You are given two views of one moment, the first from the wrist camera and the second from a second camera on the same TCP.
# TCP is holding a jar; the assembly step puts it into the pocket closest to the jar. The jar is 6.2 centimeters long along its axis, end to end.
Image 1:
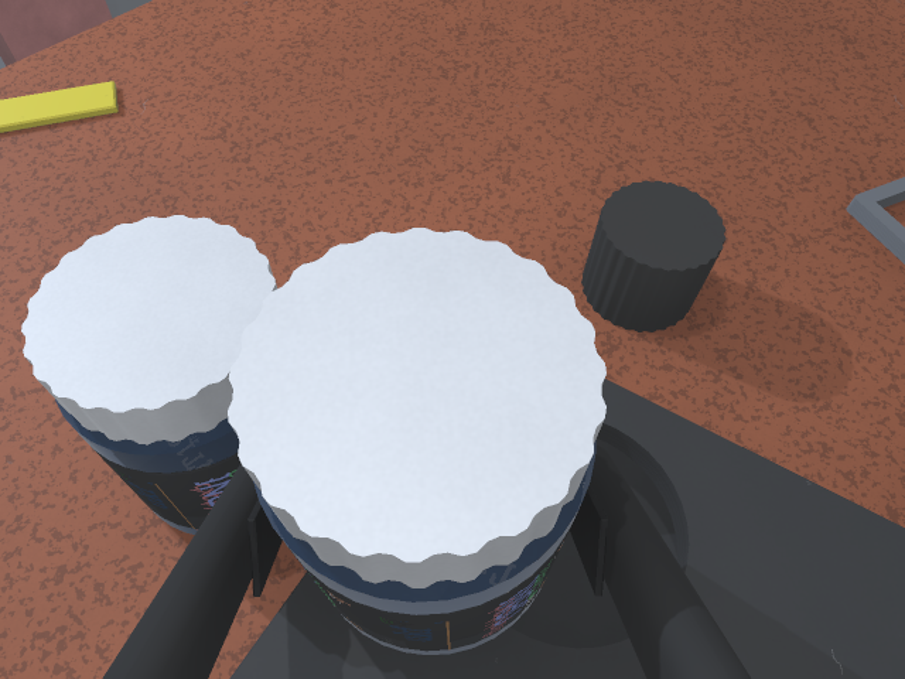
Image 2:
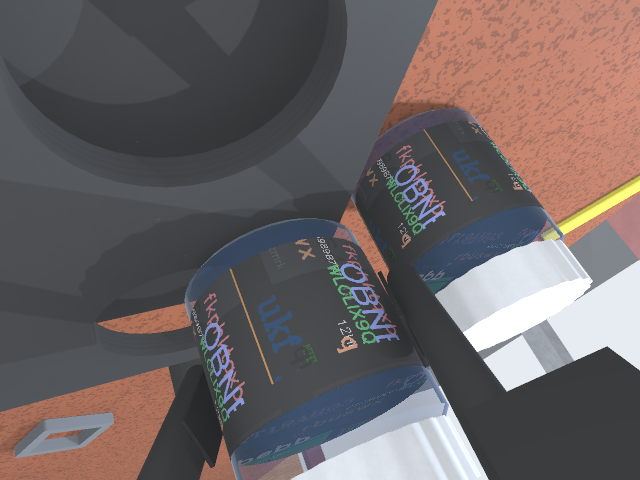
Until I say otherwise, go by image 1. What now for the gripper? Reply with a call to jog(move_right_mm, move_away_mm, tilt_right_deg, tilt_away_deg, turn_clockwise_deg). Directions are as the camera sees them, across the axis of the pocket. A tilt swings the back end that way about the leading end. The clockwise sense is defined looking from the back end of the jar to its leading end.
jog(25.2, 9.9, 1, 3, 0)
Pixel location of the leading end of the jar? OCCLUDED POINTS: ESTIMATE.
(432, 526)
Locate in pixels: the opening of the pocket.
(567, 519)
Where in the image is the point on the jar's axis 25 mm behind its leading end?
(427, 481)
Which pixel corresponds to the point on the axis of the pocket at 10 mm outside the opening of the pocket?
(576, 501)
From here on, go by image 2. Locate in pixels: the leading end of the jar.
(272, 272)
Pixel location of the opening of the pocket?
(187, 315)
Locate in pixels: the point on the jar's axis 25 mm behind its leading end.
(308, 357)
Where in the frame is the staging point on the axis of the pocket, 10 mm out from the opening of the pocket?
(196, 348)
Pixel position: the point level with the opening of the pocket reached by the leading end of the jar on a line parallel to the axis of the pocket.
(270, 268)
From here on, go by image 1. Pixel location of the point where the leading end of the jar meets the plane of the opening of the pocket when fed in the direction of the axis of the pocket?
(432, 528)
